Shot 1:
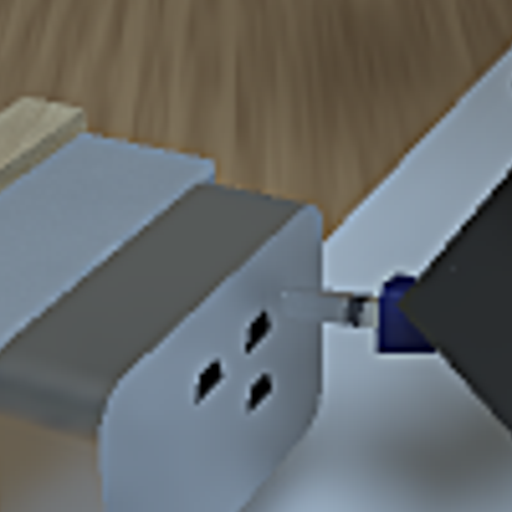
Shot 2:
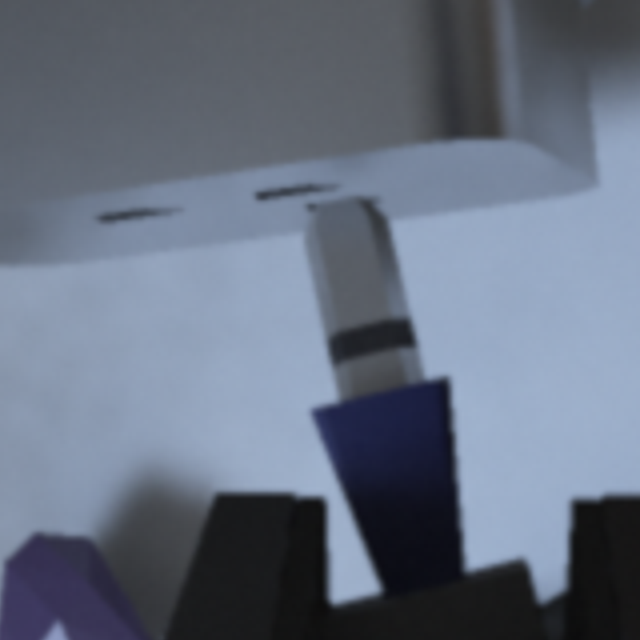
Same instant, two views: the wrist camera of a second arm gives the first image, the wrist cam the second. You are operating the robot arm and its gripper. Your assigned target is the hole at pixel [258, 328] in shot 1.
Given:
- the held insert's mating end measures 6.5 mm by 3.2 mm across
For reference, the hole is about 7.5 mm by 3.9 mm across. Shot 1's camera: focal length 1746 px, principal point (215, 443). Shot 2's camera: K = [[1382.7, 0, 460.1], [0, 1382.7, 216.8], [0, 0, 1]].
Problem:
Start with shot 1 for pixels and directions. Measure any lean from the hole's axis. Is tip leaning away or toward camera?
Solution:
toward
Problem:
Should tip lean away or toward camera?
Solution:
away
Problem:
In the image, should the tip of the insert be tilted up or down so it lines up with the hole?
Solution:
up
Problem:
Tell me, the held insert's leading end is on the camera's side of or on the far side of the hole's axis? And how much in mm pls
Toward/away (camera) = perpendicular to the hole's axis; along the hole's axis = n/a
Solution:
far side, 2.5 mm
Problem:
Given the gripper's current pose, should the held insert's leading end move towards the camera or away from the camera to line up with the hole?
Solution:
towards
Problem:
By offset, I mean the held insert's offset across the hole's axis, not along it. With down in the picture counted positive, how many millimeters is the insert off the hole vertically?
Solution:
-4.7 mm
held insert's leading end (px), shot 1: (284, 299)
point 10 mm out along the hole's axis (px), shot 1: (324, 345)
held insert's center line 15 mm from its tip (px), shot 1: (391, 313)
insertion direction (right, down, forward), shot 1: [-0.87, -0.25, 0.41]
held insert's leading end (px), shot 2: (338, 202)
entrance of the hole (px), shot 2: (291, 191)
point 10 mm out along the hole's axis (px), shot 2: (303, 322)
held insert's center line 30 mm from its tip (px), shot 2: (432, 615)
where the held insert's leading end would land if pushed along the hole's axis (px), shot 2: (336, 179)
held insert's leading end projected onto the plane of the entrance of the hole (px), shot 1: (273, 296)
